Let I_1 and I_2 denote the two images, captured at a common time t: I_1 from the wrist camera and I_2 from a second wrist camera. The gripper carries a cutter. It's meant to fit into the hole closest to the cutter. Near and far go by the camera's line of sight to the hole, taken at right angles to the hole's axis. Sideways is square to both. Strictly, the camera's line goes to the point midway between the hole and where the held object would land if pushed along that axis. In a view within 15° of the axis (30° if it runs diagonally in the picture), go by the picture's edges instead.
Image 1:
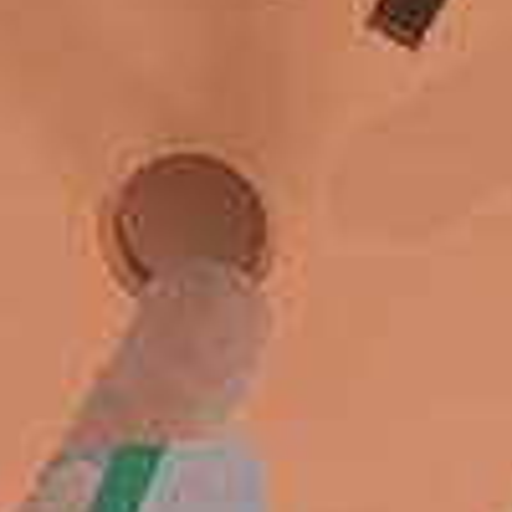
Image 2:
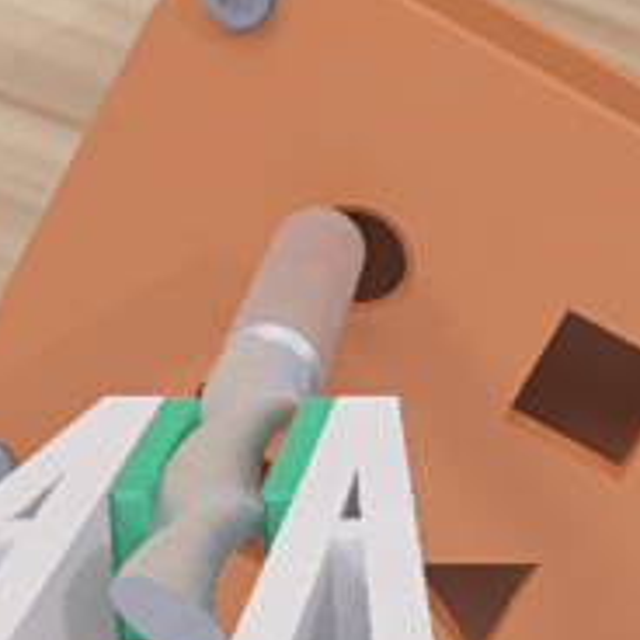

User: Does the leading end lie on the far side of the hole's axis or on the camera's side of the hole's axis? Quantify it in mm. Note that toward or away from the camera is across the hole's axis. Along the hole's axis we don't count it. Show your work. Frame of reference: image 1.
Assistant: Image 1: leading end at (206, 318), hole at (188, 230)
Image 2: leading end at (319, 249), hole at (352, 265)
Let g be the gap along the axis, d the offset away from image 1's camera, and s the offset to the right in image 1
s ≈ 2.8 mm
In image 1 it looks 3.9 mm out along the axis: 0.3 g + 0.95 d - 0.02 s = 3.9
In image 2 it looks -0.1 mm out along the axis: 0.31 g - 0.95 d + 0.01 s = -0.1
Solving: g = 6.3 mm, d = 2.2 mm
Answer: 2.2 mm to the far side
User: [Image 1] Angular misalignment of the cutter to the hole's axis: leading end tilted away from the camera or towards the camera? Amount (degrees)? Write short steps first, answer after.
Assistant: Leading end at (206, 318)
10 mm back along its center line: (176, 377)
If it were straight, that would be at (182, 377)
The difference has a component of 2.6 px away from the camera
At about 18.48 px/mm, that's 2.6 / 18.48 = 0.1 mm
Its tail end leans asin(0.1 / 10) = 1° that way, so its leading end points towards the camera
Answer: 1° towards
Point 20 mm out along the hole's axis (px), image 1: (136, 341)
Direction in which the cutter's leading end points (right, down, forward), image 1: [0.03, -0.27, 0.96]
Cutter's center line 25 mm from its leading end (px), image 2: (279, 347)
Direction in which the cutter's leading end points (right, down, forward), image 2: [-0.03, -0.27, 0.96]
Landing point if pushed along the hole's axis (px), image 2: (330, 227)
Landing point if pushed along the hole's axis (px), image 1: (221, 285)
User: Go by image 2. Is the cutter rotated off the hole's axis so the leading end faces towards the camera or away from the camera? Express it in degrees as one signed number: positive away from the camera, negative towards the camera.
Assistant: 1
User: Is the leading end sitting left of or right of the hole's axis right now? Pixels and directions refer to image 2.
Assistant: Left
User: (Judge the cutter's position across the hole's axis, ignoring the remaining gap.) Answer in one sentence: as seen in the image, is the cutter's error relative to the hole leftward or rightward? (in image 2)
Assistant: Its error is leftward.
